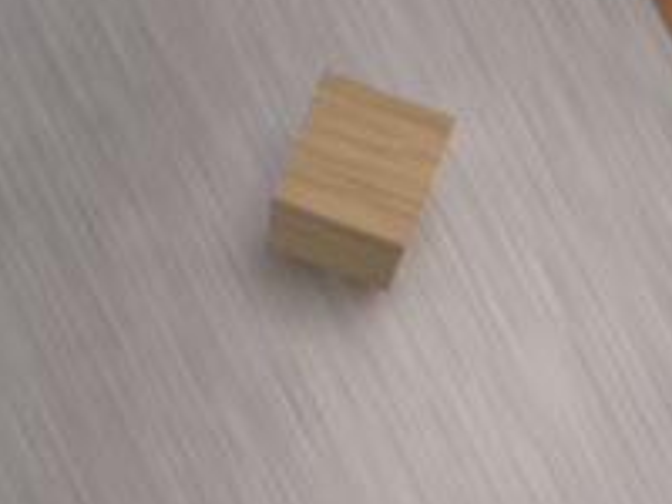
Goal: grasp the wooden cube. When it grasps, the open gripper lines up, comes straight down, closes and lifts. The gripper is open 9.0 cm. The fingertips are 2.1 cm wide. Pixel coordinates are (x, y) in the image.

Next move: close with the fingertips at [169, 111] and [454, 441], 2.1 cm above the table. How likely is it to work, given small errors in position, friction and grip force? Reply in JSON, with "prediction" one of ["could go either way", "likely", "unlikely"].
{"prediction": "unlikely"}
